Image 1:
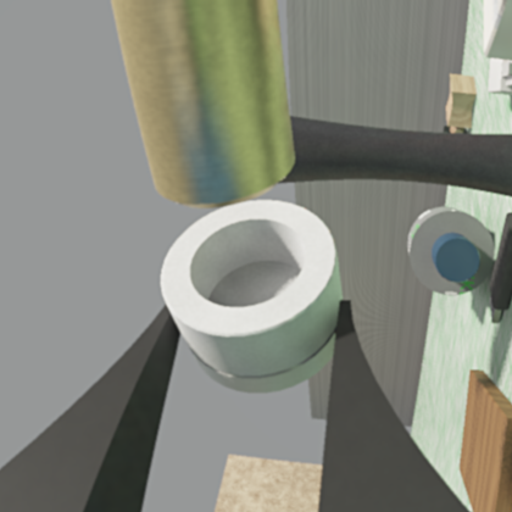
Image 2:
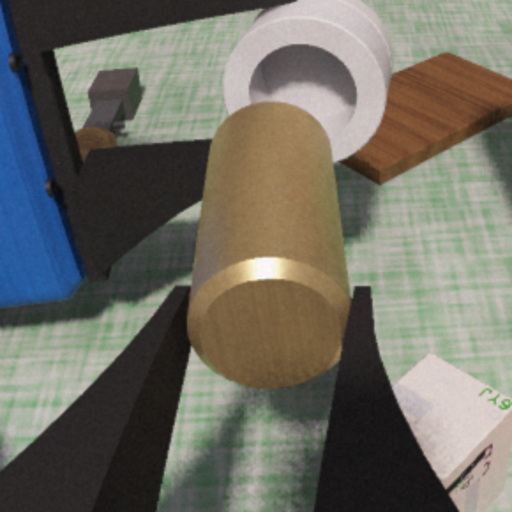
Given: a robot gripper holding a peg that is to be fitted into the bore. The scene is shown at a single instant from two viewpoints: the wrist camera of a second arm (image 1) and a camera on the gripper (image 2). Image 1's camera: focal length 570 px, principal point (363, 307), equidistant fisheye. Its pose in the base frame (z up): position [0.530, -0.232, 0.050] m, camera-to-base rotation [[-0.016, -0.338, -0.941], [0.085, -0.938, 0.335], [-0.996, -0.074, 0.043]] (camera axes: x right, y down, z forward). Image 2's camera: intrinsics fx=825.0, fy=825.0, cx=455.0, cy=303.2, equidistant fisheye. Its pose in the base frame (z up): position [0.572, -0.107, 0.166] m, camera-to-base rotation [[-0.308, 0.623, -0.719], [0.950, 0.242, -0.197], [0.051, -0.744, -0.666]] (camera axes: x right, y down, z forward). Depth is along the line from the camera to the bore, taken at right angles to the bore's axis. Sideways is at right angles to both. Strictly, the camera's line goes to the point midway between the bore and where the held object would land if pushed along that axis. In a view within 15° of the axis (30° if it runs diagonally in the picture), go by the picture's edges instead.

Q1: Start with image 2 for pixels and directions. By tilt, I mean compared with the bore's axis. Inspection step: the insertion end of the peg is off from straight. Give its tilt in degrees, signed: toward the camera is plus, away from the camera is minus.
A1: -4.9°

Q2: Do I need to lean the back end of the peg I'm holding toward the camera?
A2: No.

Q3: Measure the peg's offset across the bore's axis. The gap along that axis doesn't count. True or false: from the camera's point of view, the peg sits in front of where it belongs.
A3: False

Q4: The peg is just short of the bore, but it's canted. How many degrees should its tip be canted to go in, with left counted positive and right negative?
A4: -9.8°

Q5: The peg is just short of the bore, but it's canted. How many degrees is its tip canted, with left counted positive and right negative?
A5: +9.8°

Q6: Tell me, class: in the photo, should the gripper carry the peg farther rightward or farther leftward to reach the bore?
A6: It should carry it farther rightward.
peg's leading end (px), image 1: (225, 177)
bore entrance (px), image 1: (246, 260)
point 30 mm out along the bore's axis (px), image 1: (212, 144)
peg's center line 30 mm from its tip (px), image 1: (196, 8)
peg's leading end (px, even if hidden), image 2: (270, 153)
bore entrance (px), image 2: (302, 95)
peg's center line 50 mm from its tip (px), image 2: (270, 304)
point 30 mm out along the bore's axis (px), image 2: (277, 157)
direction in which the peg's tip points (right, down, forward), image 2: [-0.18, -0.61, 0.77]
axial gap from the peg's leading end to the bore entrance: 24.6 mm
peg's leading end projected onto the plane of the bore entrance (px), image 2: (292, 102)
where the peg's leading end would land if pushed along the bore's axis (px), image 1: (252, 269)
